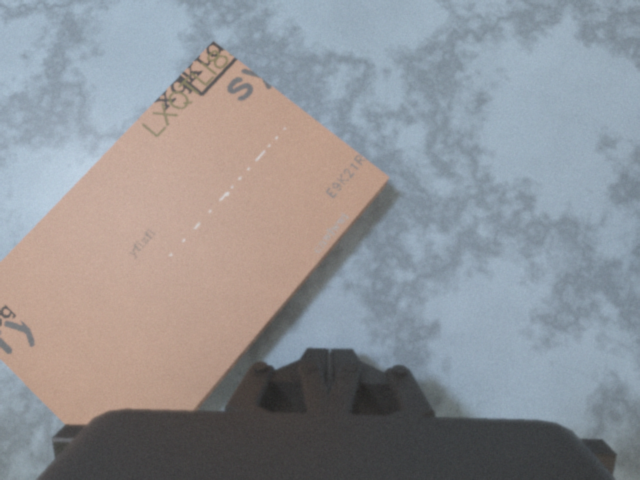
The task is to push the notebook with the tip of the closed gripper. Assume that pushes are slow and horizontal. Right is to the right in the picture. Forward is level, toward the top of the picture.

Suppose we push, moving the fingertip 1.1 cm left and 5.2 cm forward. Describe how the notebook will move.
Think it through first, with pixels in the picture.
The push goes from (329, 377) to (298, 233).
In the picture, it goes mostly up.
The center of mass is at (180, 245).
The push's line passes right of the center of mass.
Pushing up, right of the center of mass, turns it counterclockwise.
Answer: It slides, and turns counterclockwise by about 20° (seen from above).
